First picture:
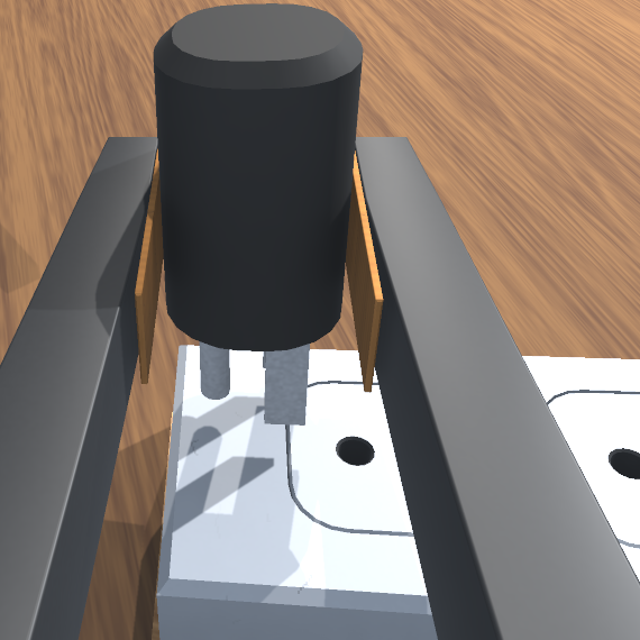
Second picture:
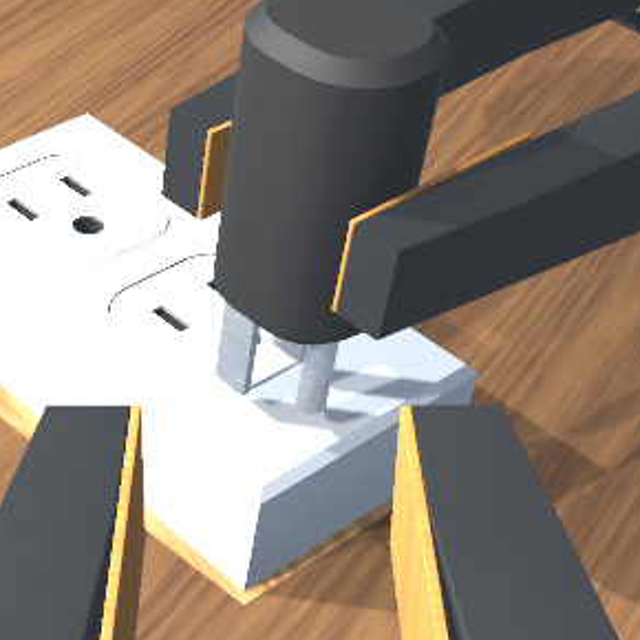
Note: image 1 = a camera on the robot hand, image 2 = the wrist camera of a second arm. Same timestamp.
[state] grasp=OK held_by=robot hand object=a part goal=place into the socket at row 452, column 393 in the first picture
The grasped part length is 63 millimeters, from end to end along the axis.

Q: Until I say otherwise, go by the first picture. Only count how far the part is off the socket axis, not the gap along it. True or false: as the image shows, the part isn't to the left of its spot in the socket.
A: False
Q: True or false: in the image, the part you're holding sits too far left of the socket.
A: True
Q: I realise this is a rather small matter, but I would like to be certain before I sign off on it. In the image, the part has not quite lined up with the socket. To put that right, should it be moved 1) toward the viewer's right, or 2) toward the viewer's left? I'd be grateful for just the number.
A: 1
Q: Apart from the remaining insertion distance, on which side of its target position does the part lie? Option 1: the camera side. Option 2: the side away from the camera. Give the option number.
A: 2
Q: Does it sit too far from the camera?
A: Yes.
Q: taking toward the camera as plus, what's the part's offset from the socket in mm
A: -4.8 mm
